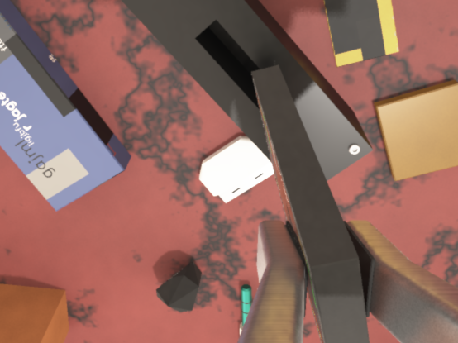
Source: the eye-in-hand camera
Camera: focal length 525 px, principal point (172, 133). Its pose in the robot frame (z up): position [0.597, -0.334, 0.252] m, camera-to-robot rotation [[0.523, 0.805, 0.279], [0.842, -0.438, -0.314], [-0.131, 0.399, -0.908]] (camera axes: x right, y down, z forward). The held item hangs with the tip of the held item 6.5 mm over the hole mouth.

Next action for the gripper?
Tilt the held item's back end 6° left and 9° towards the camera, pivoting on its tip. Roll it 28° counterclockwise, as seen from its back end. Move the held item 10.7 mm left and 18.7 mm towards the camera. Then guide it straight in.
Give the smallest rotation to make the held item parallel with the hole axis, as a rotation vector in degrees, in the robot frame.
[2, -11, 0]
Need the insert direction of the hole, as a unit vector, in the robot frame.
[0.00, 0.00, -1.00]
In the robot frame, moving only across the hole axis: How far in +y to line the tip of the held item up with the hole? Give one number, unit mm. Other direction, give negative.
-1.9
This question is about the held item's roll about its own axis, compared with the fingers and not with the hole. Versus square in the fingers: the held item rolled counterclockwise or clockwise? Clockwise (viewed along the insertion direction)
Counterclockwise
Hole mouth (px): (245, 74)
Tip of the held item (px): (275, 120)
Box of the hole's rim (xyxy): [194, 19, 295, 125]
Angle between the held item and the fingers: 17°
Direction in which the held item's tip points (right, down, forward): [0.00, -0.52, 0.85]
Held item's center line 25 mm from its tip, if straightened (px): (278, 146)
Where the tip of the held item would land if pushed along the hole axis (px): (274, 114)
